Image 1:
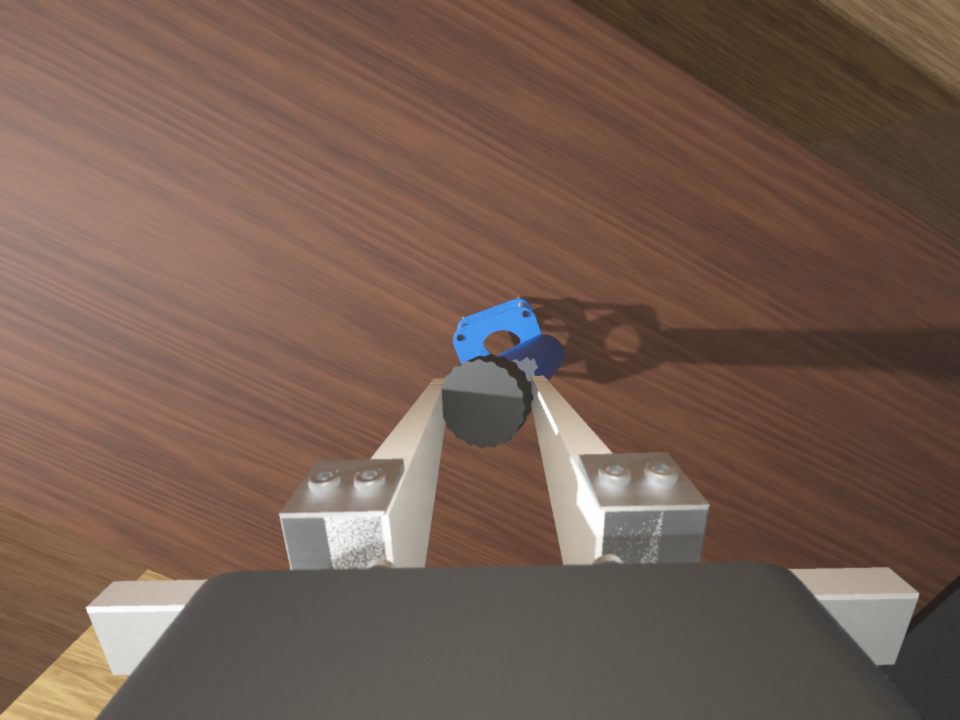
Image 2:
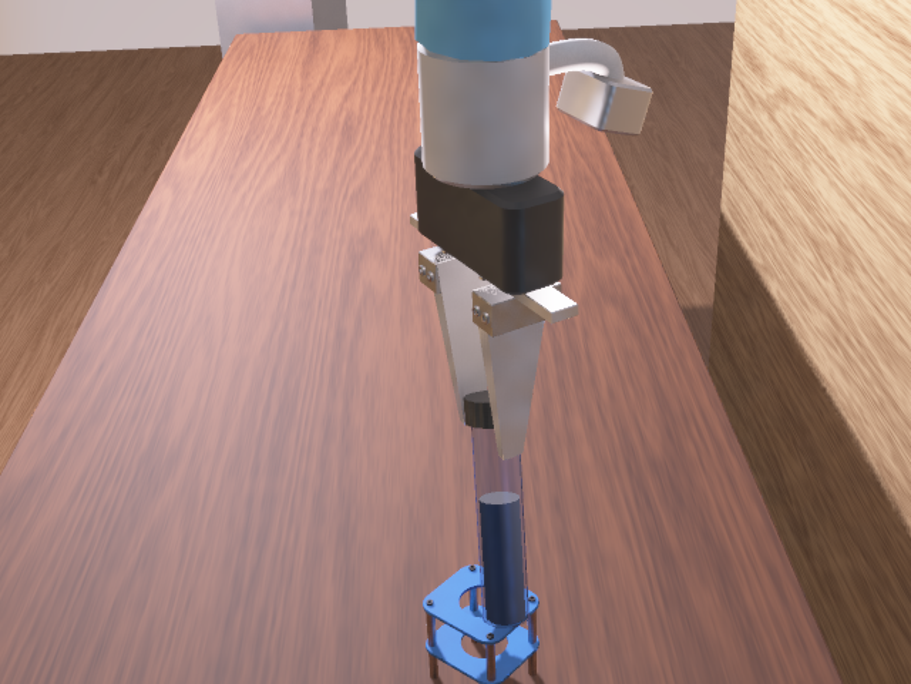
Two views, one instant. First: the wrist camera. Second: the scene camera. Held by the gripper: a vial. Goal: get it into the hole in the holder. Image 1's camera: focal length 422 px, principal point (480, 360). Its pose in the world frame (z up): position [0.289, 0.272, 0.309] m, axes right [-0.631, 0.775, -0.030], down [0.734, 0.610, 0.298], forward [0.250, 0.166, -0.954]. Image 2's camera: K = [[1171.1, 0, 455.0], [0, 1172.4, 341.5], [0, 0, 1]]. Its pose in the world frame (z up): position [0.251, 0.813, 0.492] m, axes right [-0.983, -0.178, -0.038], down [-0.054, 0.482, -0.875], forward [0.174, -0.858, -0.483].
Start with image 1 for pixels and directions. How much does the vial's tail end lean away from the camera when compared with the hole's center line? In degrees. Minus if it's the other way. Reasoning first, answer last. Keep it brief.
Tip at (544, 354)
50 mm back along its center line: (526, 368)
If it were straight, that would be at (555, 383)
The difference has a component of 19.1 px closer to the camera
At about 1.88 px/mm, that's 19.1 / 1.88 = 10.2 mm
Its tail end leans asin(10.2 / 50) = 12° that way, so its tip points farther from the camera
Answer: -12
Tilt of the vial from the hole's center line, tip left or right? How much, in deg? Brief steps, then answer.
Tip at (544, 354)
50 mm back along its center line: (526, 368)
If it were straight, that would be at (555, 383)
The difference has a component of 25.2 px left
At about 2.02 px/mm, that's 25.2 / 2.02 = 12.5 mm
Its tail end leans asin(12.5 / 50) = 14° that way, so its tip points right
Answer: Right, 14°
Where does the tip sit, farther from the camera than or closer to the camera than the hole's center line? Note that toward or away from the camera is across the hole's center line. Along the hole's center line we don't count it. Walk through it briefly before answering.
Image 1: tip at (544, 354), hole at (502, 350)
Image 2: tip at (506, 619), hole at (482, 600)
Let g be the gap along the axis, d the offset away from image 1's camera, and s the offset to the right in image 1
s ≈ 24.5 mm
In image 1 it looks 4.1 mm out along the axis: 0.28 g + 0.95 d - 0.16 s = 4.1
In image 2 it looks -10.0 mm out along the axis: 0.75 g - 0.45 d - 0.48 s = -10.0
Solving: g = 6.3 mm, d = 6.6 mm
Answer: Farther
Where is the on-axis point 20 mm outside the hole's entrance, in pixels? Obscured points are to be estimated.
(503, 360)
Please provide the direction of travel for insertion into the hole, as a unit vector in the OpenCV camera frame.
[0.03, -0.30, 0.95]
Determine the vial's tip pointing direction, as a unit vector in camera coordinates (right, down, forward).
[0.32, -0.15, 0.93]
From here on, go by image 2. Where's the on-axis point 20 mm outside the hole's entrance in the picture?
(481, 572)
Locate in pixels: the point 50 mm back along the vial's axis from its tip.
(501, 529)
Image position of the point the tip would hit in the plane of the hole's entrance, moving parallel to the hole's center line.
(506, 628)
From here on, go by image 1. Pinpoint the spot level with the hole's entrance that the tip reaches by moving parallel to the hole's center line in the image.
(543, 351)
